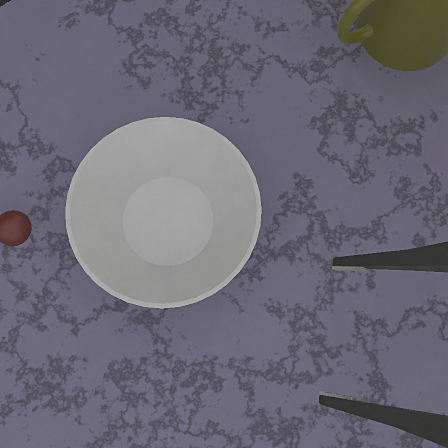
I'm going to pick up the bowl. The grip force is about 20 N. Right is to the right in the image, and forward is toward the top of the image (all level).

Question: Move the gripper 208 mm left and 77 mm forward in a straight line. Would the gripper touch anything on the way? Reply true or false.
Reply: false
